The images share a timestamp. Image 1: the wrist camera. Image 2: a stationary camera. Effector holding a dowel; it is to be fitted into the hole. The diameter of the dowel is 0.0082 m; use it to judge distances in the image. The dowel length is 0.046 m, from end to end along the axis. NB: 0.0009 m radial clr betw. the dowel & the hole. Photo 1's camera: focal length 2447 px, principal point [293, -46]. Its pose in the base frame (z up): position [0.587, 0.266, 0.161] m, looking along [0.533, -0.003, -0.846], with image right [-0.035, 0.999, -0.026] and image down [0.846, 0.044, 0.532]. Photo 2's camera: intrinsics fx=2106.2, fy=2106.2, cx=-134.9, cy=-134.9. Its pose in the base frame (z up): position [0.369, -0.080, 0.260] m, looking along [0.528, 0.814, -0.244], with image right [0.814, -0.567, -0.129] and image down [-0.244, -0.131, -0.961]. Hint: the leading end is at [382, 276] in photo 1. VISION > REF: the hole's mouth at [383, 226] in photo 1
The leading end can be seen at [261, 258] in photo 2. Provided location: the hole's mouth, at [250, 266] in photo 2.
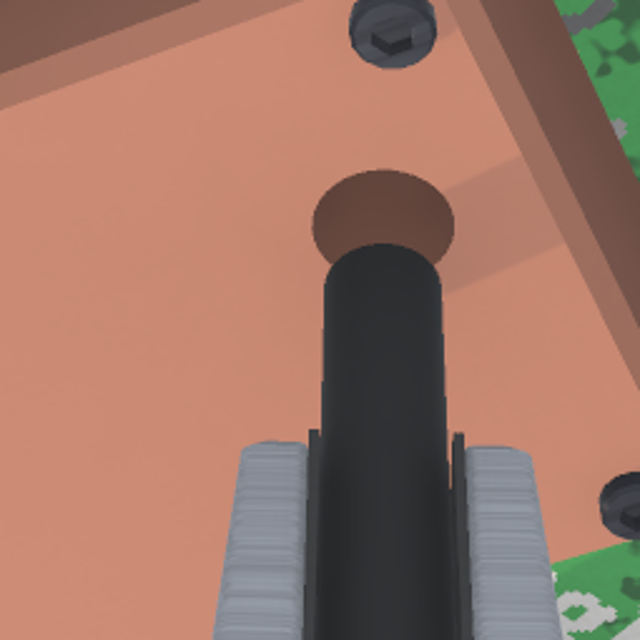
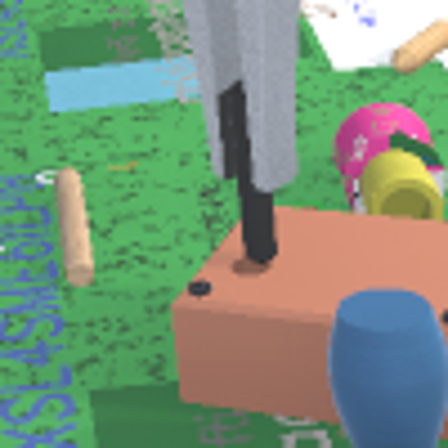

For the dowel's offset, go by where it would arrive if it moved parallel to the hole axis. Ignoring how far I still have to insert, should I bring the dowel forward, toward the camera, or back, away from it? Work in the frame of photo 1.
I should bring it forward.
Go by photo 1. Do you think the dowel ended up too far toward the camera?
No
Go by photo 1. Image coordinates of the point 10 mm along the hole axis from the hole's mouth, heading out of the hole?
[383, 321]
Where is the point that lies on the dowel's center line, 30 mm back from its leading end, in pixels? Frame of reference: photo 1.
[385, 599]
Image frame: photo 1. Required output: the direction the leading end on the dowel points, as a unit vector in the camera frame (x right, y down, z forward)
[0.03, -0.53, 0.85]
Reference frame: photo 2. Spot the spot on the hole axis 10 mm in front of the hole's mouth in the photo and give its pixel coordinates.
[246, 228]
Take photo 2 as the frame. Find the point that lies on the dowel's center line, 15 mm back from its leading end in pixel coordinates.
[256, 202]
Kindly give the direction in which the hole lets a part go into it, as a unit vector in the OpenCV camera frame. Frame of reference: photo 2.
[0.13, 0.96, 0.24]
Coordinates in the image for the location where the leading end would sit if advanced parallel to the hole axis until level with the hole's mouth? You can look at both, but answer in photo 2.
[261, 260]
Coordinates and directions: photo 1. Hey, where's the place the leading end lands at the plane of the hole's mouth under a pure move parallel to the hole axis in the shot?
[382, 271]
